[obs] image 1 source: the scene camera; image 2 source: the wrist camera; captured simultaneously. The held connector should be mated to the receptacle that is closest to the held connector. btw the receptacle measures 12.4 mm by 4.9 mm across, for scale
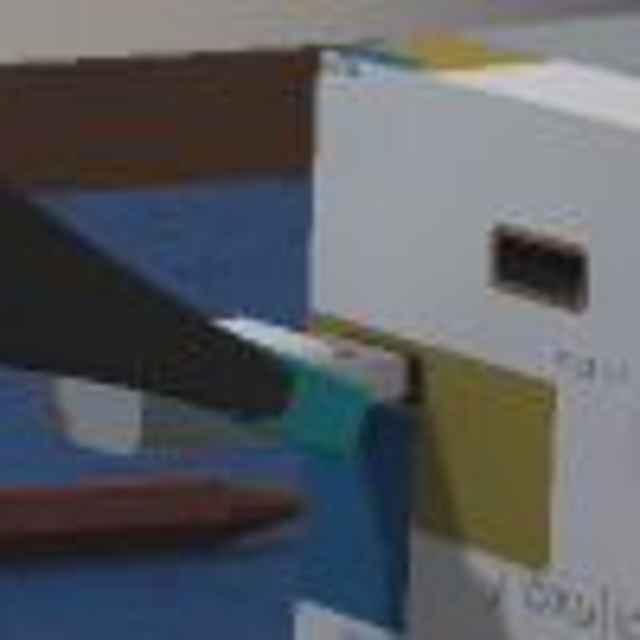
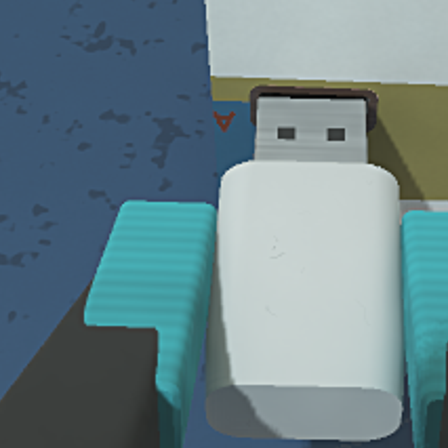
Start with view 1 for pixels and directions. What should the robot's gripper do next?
Shift the held connector 1 mm down in the image. Then slide it straight in.
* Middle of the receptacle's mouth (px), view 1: (379, 372)
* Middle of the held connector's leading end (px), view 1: (369, 365)
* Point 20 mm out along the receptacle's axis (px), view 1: (233, 392)
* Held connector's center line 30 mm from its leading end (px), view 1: (150, 390)
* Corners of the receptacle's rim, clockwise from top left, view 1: (341, 338), (419, 362), (417, 408), (339, 383)
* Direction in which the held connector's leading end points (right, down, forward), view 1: [0.82, 0.01, 0.57]
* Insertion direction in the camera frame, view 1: [0.83, -0.01, 0.56]
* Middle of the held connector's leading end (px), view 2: (311, 111)
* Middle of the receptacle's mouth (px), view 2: (313, 109)
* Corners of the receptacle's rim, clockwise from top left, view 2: (258, 91), (369, 96), (366, 126), (259, 122)
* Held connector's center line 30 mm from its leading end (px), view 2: (305, 333)
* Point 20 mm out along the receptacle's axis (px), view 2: (307, 248)
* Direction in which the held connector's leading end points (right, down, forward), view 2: [0.02, -0.77, 0.64]
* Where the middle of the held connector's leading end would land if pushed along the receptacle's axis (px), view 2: (312, 104)
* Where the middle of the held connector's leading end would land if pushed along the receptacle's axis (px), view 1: (378, 364)

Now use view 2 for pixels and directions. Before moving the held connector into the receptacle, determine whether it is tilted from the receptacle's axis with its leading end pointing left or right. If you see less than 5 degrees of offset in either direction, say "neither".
neither
